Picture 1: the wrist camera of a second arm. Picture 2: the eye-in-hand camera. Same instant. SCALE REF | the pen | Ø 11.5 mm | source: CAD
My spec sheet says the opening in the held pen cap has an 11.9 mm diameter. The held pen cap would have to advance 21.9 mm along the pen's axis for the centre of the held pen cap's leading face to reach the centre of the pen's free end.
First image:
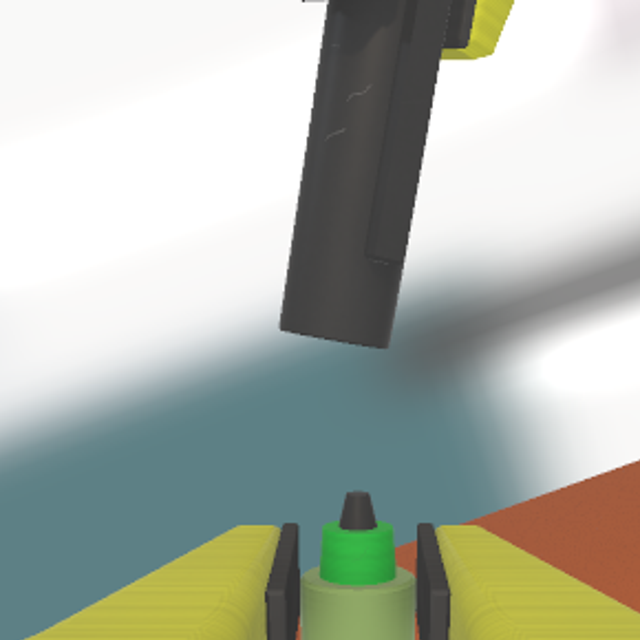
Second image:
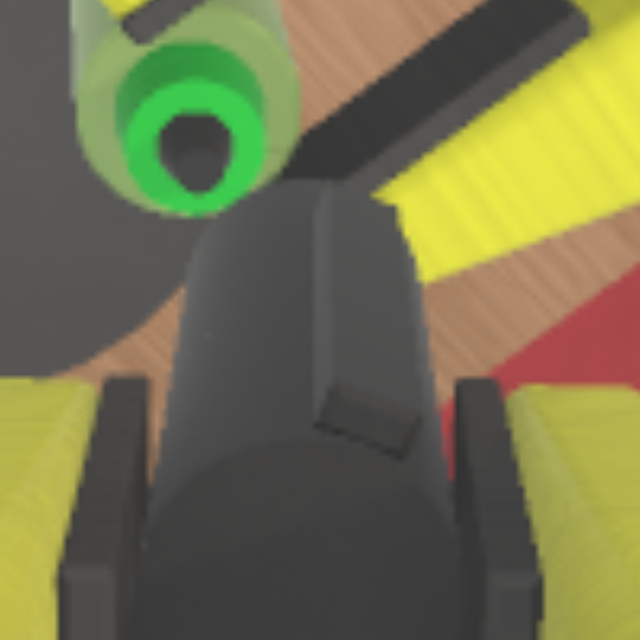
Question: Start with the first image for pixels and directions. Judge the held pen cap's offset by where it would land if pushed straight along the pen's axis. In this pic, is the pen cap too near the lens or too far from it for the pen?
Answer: Too near

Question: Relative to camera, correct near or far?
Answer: Far

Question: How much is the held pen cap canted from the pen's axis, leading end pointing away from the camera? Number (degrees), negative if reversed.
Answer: 1

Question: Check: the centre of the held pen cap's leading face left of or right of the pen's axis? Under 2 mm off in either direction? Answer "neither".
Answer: Left

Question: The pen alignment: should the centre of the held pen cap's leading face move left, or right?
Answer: Right

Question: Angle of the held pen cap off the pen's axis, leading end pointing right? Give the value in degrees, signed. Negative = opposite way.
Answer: -10

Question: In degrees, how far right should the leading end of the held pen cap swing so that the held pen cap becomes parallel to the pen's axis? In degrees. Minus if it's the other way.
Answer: 10

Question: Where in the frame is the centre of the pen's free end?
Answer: x=357, y=493

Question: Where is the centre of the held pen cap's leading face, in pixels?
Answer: x=333, y=339

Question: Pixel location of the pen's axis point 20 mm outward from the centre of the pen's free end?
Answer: x=357, y=353

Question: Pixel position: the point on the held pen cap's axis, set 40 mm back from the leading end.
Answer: x=386, y=18

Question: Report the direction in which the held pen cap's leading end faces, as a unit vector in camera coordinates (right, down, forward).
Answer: [-0.17, 0.96, 0.23]

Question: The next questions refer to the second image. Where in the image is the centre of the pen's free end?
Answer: x=199, y=171

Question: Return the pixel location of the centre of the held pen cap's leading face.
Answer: x=303, y=293

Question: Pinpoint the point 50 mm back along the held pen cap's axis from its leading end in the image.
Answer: x=300, y=572

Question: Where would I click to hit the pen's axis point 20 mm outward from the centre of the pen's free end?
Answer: x=216, y=282

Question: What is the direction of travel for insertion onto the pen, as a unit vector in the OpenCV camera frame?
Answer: [-0.10, -0.45, 0.89]

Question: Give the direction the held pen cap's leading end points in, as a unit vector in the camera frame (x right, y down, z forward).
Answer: [-0.01, -0.31, 0.95]

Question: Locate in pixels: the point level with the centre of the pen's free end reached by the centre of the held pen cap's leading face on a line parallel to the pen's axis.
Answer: x=276, y=171

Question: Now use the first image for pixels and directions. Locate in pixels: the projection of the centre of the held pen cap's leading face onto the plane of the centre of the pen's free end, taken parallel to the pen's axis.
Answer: x=334, y=498

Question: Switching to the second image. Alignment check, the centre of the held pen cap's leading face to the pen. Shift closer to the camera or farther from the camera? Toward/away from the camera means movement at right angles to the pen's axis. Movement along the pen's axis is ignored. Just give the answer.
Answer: Closer

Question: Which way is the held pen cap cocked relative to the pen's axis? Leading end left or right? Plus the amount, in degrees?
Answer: Right, 4°

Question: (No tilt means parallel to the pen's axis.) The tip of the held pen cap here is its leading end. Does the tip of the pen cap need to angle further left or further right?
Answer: Further left

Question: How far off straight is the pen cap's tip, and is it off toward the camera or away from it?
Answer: 9°, away from the camera
